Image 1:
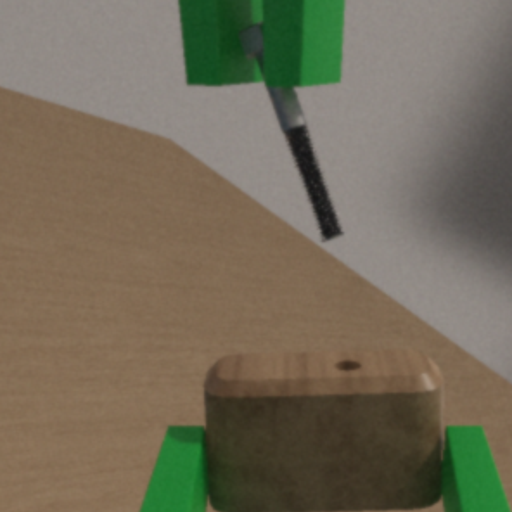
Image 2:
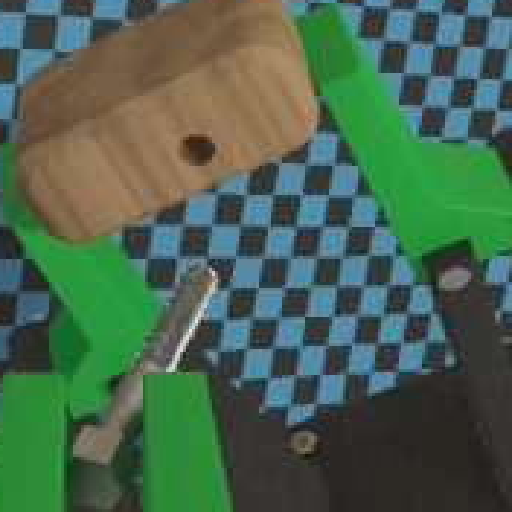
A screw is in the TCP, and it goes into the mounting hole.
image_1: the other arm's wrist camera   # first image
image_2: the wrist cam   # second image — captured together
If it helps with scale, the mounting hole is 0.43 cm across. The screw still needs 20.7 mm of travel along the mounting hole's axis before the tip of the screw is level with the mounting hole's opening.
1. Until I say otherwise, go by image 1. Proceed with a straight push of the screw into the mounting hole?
Not yet. Swing the screw's back end 19 deg right and 10 deg towards the camera, pivoting on its leading end. Move the screw 2 mm right and 3 mm away from the camera. Then push it straight in.
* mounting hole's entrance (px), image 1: [347, 365]
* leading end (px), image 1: [333, 238]
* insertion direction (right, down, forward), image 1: [0.01, 0.97, 0.24]
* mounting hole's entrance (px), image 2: [197, 150]
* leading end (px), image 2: [201, 278]
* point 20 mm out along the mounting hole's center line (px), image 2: [208, 250]
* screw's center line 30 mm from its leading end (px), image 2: [98, 466]
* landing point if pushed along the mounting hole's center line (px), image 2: [190, 172]
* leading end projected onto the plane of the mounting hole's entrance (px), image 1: [335, 371]
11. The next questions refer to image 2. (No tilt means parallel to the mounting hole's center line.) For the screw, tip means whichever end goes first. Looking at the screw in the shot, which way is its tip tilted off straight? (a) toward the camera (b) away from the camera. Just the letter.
b
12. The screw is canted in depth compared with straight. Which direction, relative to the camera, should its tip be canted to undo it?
Toward the camera
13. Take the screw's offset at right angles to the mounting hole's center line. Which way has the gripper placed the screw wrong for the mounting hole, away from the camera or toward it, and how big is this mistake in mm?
Away from the camera, 3 mm.
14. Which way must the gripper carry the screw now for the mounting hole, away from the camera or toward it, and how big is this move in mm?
Toward the camera, 3 mm.
